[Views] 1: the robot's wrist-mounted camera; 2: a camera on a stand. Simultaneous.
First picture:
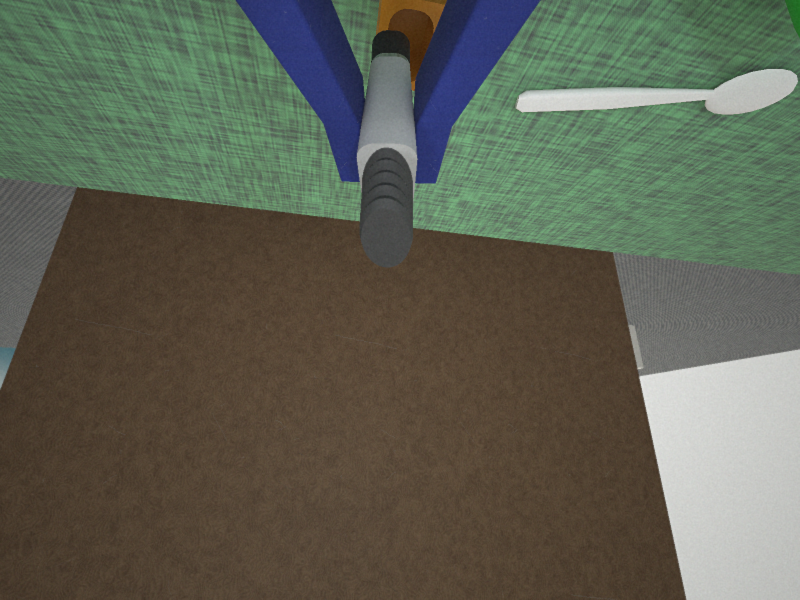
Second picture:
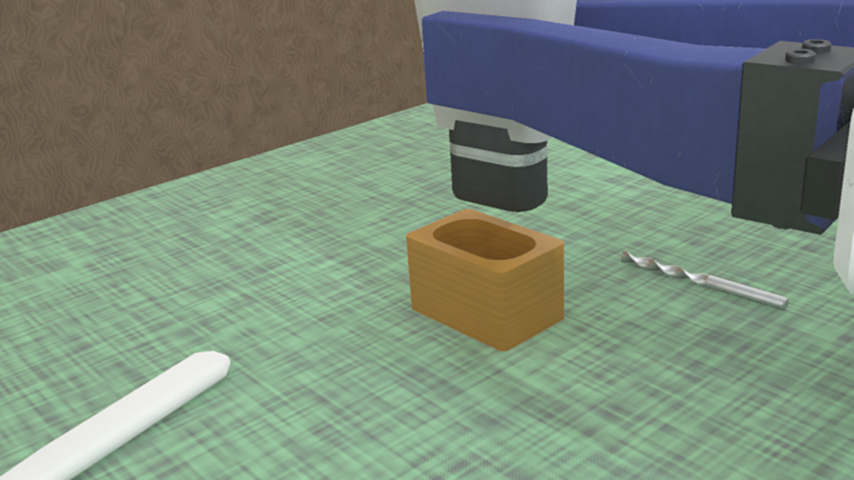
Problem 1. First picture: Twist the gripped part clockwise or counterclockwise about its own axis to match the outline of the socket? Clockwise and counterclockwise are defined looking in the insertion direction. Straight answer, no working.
clockwise
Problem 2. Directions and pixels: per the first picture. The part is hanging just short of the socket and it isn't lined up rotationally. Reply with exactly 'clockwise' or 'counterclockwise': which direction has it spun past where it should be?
counterclockwise
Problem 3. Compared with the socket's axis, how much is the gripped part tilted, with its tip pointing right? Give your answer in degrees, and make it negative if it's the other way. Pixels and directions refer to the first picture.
0
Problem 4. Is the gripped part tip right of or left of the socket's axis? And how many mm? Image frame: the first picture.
left, 7 mm
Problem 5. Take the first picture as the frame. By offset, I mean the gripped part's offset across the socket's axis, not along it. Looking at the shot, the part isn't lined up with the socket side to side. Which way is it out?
Left
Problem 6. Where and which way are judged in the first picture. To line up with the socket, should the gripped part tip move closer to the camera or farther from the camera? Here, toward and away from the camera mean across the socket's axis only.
farther
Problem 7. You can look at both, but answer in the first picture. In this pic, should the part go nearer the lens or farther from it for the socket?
Farther
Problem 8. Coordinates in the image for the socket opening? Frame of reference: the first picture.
[407, 49]
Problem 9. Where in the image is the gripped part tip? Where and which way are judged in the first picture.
[391, 63]
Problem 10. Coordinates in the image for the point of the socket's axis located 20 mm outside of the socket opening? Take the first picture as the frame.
[407, 83]
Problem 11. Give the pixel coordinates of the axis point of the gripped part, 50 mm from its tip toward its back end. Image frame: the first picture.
[388, 161]
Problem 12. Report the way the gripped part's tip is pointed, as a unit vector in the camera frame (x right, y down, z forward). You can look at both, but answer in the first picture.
[0.01, -0.94, 0.34]
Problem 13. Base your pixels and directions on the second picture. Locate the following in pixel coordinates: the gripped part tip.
[499, 197]
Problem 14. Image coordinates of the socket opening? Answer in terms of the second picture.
[483, 238]
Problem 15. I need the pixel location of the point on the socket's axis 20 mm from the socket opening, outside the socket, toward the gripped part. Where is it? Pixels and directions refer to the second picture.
[480, 170]
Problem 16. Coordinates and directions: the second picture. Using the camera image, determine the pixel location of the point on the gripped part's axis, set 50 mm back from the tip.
[493, 15]
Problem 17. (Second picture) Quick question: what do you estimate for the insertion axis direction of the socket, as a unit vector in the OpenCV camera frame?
[0.06, 0.91, 0.41]
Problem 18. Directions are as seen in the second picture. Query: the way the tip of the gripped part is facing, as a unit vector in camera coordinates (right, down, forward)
[0.06, 0.91, 0.41]
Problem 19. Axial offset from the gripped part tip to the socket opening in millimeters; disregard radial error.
10 mm
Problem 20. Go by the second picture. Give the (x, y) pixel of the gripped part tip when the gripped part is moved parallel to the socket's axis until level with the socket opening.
[500, 230]
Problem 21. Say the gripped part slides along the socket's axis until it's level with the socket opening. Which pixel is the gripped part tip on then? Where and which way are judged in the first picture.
[391, 45]
